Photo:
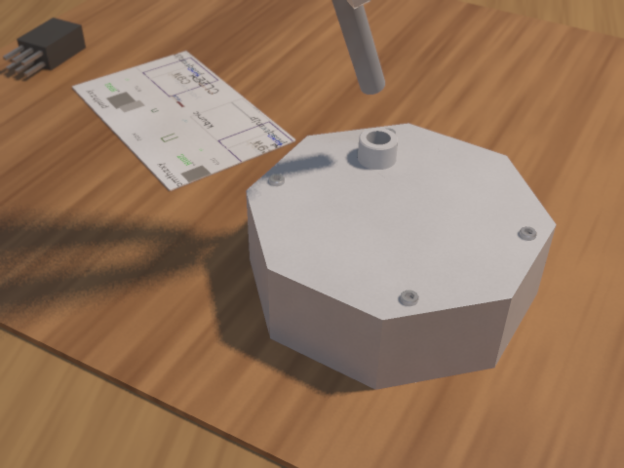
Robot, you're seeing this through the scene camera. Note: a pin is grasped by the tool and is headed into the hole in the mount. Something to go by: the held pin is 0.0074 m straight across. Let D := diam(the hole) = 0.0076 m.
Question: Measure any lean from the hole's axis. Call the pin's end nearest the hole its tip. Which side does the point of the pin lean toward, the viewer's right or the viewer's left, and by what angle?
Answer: The viewer's right, 15°

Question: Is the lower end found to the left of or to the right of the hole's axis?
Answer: left

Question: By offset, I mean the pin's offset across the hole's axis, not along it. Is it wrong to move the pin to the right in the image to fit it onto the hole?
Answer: No

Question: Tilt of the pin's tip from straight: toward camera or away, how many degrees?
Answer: Away, 16°

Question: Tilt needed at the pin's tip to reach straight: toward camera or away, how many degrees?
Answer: Toward, 16°

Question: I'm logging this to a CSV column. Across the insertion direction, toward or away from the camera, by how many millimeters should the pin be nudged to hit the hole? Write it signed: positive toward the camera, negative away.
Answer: -1.4
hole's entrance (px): x=378, y=137
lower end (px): x=372, y=85
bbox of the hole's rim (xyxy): [366, 130, 390, 144]
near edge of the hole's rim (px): x=378, y=144
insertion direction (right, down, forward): [-0.01, 0.76, 0.65]
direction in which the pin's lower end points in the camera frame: [0.27, 0.54, 0.79]
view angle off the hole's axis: 56°
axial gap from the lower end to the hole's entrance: 19.0 mm
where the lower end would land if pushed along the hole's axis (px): x=369, y=139
